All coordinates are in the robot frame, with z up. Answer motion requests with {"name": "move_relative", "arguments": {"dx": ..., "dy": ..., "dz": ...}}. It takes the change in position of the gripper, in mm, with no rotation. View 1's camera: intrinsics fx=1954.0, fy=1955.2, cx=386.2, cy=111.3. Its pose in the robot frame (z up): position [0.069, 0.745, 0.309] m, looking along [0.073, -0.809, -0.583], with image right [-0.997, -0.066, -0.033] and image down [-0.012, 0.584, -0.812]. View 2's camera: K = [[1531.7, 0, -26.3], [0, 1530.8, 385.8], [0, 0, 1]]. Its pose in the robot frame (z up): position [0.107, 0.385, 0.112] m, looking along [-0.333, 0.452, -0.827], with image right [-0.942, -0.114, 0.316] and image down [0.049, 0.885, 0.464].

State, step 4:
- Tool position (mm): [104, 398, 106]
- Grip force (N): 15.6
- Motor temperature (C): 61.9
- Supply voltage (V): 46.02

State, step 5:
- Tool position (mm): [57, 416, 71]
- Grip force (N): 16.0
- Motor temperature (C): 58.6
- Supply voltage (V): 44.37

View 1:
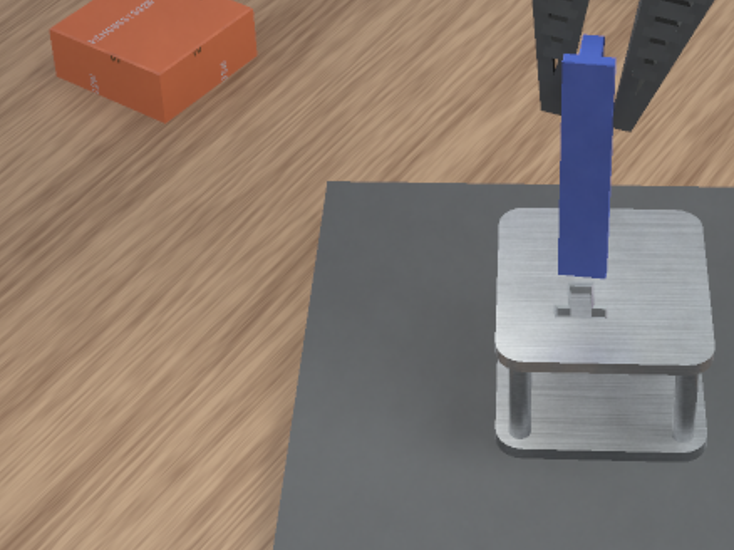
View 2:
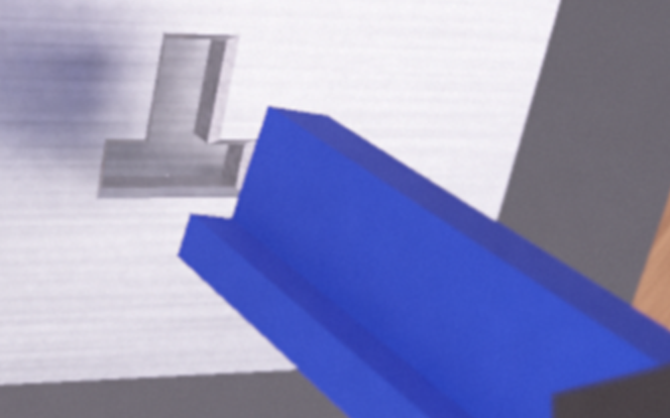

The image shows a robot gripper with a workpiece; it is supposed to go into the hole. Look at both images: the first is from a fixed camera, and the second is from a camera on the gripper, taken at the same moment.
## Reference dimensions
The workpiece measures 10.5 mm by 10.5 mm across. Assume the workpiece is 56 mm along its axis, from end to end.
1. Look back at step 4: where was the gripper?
[104, 398, 106]

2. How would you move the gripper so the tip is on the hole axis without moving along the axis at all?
{"name": "move_relative", "arguments": {"dx": 0, "dy": -1, "dz": 0}}
